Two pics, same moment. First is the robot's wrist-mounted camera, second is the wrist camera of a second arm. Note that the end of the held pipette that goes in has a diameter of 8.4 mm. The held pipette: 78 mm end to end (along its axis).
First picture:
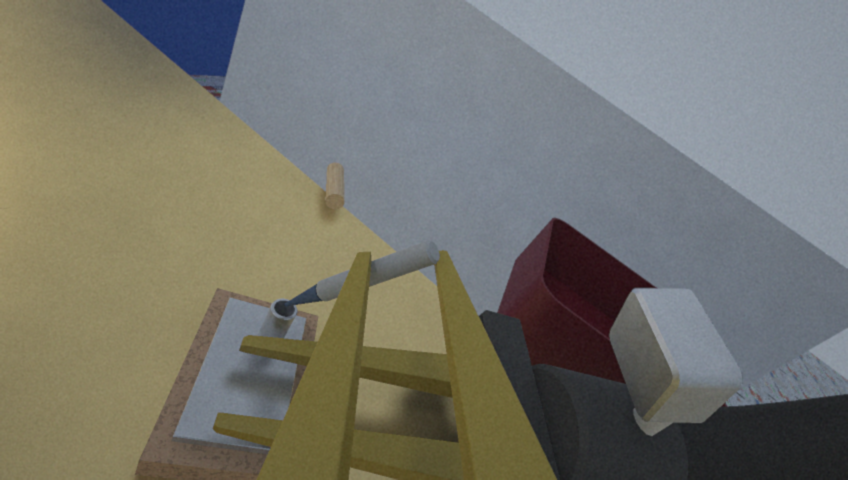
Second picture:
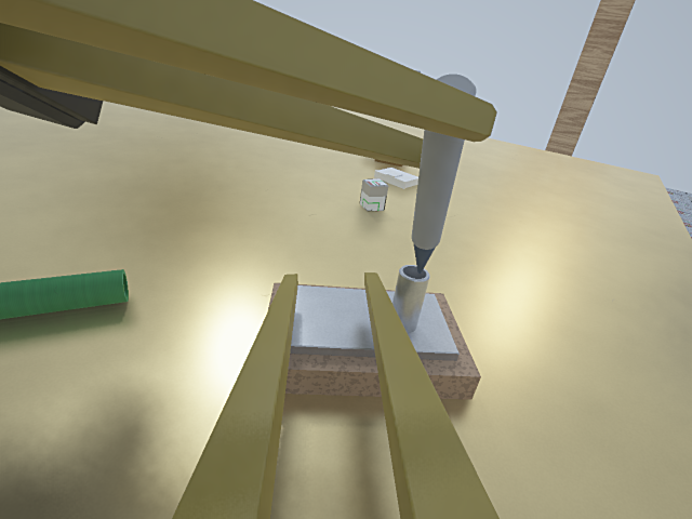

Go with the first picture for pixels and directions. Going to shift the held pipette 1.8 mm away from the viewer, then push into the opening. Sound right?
Not yet. That move goes the wrong way. Swing the held pipette's tail end 30° to the left and 8° away from the viewer, pivoting on its tip. Shift the held pipette 1.8 mm toward the viewer. Then slide it straight in.
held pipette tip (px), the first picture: (286, 304)
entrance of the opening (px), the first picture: (284, 308)
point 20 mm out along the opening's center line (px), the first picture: (299, 279)
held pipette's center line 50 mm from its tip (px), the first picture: (373, 272)
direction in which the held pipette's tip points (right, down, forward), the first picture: [-0.85, 0.32, 0.41]
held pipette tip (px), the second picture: (419, 271)
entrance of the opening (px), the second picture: (414, 272)
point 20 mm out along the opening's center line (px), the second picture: (425, 224)
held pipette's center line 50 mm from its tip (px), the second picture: (436, 181)
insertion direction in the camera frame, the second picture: [-0.12, 0.86, 0.50]
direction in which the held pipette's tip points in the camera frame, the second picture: [0.06, 0.51, 0.86]
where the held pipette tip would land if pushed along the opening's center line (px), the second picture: (419, 272)
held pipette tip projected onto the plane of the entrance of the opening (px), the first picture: (285, 305)
